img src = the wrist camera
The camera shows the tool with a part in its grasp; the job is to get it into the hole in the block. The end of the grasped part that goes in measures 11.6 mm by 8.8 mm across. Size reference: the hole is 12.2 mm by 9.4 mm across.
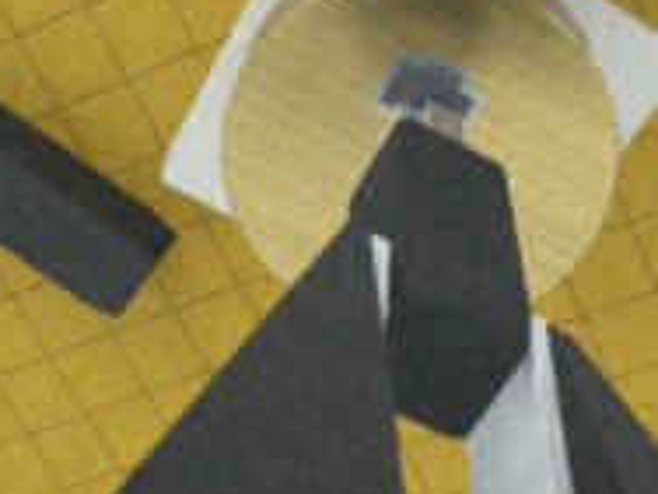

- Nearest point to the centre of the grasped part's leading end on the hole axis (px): (428, 128)
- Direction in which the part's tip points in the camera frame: [-0.02, -0.46, 0.89]
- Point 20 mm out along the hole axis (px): (428, 156)
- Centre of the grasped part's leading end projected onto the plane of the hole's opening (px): (425, 111)
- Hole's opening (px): (428, 100)
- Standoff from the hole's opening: 10.6 mm
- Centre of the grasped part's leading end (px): (425, 140)
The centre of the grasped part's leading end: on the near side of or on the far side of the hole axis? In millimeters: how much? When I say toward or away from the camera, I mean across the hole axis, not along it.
1.8 mm to the far side
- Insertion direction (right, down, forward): [-0.01, -0.47, 0.88]
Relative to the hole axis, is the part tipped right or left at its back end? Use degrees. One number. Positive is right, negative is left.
1
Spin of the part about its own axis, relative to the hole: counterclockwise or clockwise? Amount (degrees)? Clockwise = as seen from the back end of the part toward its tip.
1° counterclockwise
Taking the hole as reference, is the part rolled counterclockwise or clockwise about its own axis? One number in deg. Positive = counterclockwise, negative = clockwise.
1
